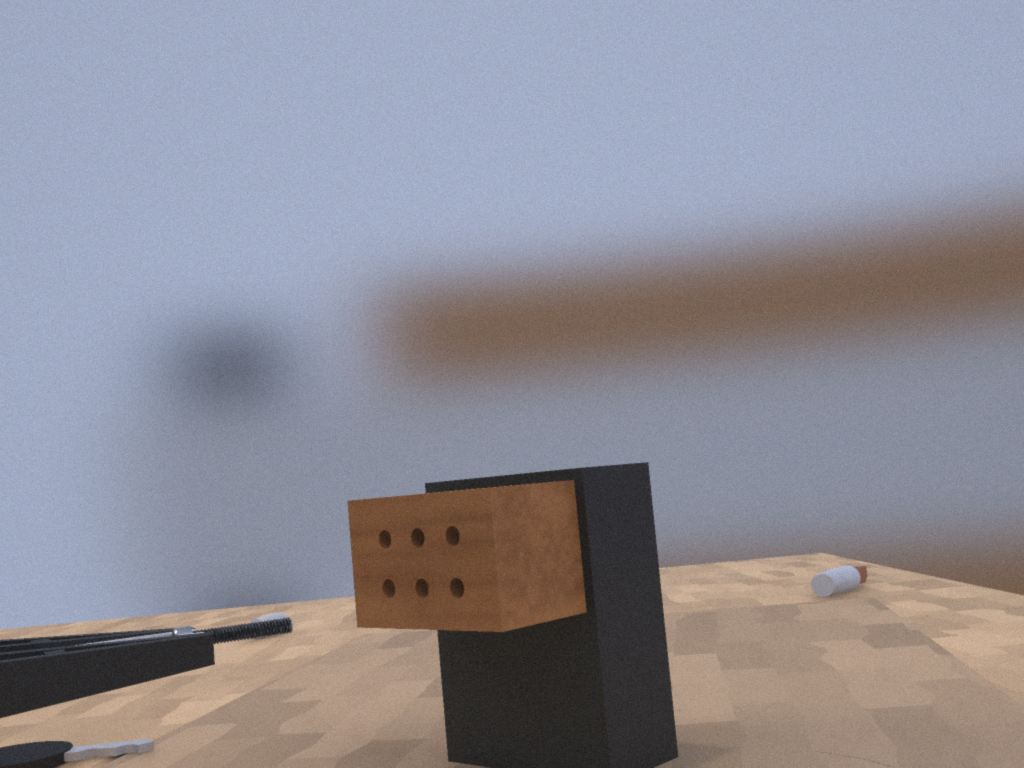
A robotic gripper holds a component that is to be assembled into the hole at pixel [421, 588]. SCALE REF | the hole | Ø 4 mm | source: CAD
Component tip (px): [290, 625]
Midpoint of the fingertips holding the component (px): [202, 645]
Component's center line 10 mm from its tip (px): [236, 632]
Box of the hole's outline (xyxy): [415, 578, 428, 598]
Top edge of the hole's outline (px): [420, 578]
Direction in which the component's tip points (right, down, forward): [0.88, -0.04, 0.48]
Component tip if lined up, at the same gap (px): [298, 610]
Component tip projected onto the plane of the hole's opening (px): [413, 601]
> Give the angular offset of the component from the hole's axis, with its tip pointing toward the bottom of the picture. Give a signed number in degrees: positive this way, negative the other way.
2
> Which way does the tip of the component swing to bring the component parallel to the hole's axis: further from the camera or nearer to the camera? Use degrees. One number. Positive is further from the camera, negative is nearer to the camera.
19
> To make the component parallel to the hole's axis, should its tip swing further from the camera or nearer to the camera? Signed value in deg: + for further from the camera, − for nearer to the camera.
19
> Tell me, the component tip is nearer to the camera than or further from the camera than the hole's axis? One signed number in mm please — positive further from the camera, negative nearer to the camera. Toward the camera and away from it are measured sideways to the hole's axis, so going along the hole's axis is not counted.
3.1
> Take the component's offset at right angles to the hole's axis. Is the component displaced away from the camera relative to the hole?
Yes
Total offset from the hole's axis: 3.9 mm
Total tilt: 19°
